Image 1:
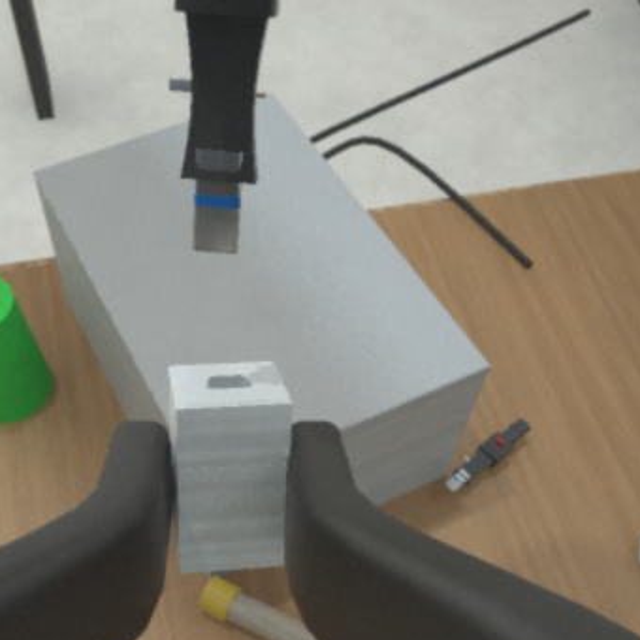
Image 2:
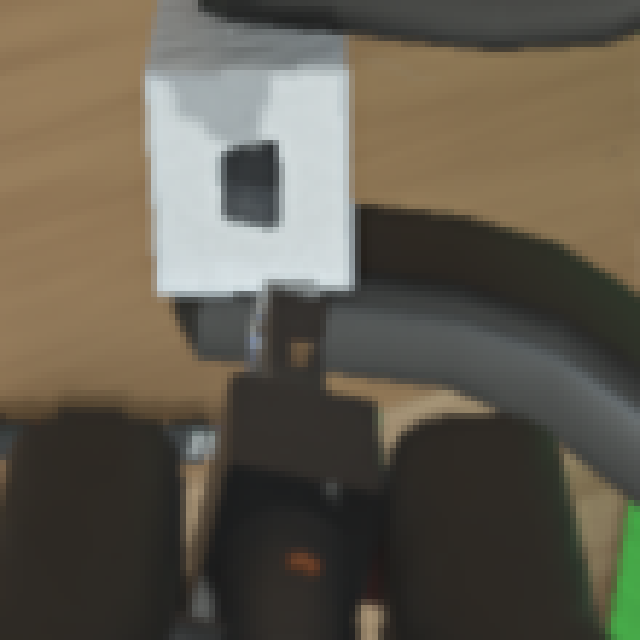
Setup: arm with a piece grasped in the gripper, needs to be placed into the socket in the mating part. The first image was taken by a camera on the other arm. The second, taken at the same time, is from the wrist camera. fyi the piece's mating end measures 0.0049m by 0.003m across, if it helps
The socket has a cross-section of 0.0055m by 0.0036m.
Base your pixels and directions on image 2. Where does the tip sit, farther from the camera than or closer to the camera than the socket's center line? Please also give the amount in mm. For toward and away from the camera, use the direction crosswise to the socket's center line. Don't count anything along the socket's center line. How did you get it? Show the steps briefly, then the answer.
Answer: Image 2: tip at (282, 317), socket at (250, 185)
Image 1: tip at (216, 248), socket at (228, 381)
Let g be the gap along the axis, d the offset away from image 2's camera, and s the offset to the right in image 2
s ≈ 1.9 mm
In image 2 it looks 6.9 mm out along the axis: 0.32 g + 0.95 d - 0.02 s = 6.9
In image 1 it looks 14.4 mm out along the axis: 0.91 g - 0.04 d - 0.42 s = 14.4
Solving: g = 16.8 mm, d = 1.7 mm
Answer: farther, 1.7 mm

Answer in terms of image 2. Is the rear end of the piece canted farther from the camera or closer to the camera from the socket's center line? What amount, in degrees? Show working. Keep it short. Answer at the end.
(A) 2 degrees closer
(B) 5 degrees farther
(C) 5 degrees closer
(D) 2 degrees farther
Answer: If it were straight, the piece would be seen about 21° from end-on
It's seen about 19° from end-on
Its rear end leans 21 - 19 = 2° closer to the camera, so its tip points farther from the camera
Answer: A

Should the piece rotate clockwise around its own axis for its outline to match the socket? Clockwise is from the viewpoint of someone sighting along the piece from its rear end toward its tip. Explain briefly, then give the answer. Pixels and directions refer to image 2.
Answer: Across its tip, its midline runs from (254, 311) to (309, 323)
Matched to the socket, that would run from (253, 318) to (310, 316)
So it's rolled about 15° clockwise
Answer: no

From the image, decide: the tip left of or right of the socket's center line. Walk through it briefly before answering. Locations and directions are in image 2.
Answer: Tip at (282, 317), socket at (250, 185)
Gap along the axis ≈ 16.9 mm
Pushed straight in, it lands at (282, 212)
Its miss has a component of 32.8 px right
Scale that way ≈ 17.08 px/mm
Offset = 32.8 / 17.08 = 1.9 mm
Answer: right
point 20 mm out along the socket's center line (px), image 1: (230, 215)
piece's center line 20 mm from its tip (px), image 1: (226, 45)
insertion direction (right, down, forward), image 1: [-0.01, 0.87, 0.50]
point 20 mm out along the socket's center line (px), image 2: (245, 309)
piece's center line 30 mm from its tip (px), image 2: (283, 545)
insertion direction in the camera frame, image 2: [0.04, -0.44, 0.90]
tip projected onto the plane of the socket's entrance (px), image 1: (215, 388)
